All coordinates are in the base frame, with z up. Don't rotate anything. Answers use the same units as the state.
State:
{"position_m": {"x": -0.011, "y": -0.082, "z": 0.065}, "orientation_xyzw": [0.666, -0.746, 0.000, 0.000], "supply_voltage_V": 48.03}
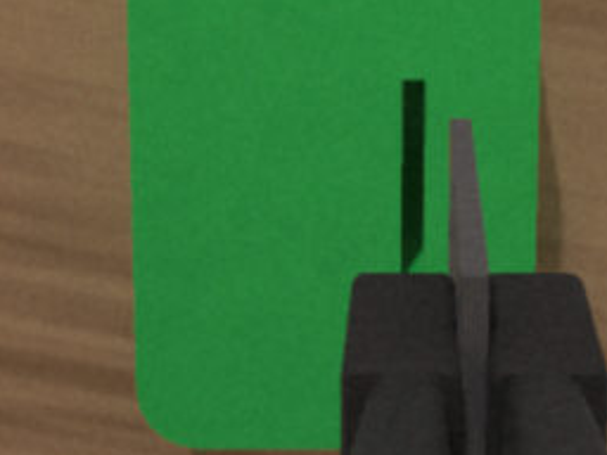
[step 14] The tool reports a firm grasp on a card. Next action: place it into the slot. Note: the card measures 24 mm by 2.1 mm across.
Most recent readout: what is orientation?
[0.666, -0.746, 0.000, 0.000]

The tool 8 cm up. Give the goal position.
{"x": -0.011, "y": -0.082, "z": 0.145}
